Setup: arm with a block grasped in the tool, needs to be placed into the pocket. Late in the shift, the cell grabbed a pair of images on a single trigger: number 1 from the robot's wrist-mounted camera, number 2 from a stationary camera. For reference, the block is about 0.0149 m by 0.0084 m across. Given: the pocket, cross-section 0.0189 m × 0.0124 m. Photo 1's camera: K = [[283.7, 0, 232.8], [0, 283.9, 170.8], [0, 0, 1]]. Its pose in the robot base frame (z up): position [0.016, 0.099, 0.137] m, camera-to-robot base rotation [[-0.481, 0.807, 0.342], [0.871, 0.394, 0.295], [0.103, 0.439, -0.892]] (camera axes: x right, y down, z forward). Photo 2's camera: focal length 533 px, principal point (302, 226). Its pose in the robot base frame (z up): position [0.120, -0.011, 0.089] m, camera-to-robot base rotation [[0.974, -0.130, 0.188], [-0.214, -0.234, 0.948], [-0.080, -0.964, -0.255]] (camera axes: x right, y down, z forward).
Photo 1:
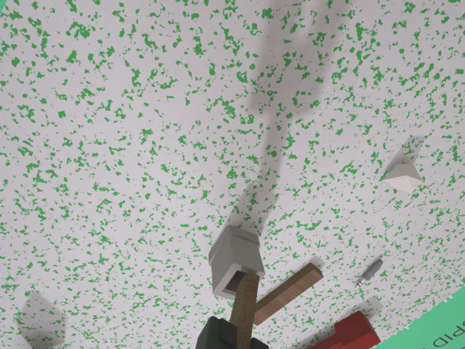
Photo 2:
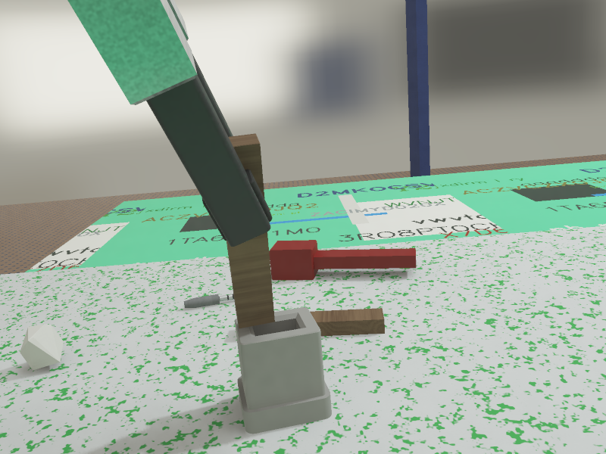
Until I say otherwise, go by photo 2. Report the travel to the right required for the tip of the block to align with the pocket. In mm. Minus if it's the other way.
+8.2

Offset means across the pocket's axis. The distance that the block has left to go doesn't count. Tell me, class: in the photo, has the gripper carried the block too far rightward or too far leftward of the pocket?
It has carried it too far leftward.

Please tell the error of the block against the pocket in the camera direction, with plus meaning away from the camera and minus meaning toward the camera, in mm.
+2.2 mm

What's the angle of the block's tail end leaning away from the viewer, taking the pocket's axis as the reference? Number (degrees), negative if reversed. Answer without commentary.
-19
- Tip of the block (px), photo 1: (248, 280)
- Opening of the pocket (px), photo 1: (238, 284)
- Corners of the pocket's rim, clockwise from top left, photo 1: (237, 272), (253, 277), (239, 295), (224, 290)
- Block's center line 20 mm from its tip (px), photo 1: (244, 300)
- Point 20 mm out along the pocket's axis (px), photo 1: (242, 309)
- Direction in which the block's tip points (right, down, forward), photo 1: [0.17, -0.27, 0.95]
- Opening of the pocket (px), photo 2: (275, 324)
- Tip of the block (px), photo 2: (255, 318)
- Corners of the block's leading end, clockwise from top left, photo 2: (236, 315), (271, 308), (274, 322), (239, 329)
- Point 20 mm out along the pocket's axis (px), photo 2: (271, 278)
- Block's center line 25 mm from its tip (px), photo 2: (250, 271)
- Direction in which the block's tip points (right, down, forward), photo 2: [0.03, 0.83, 0.55]
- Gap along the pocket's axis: 2.5 mm
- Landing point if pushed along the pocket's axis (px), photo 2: (256, 324)
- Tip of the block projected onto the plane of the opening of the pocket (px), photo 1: (248, 277)

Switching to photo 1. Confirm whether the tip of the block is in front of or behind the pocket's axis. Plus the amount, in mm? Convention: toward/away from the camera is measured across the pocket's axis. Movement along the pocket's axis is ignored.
4.5 mm in front

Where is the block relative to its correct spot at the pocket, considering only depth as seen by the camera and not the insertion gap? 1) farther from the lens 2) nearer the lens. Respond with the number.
2
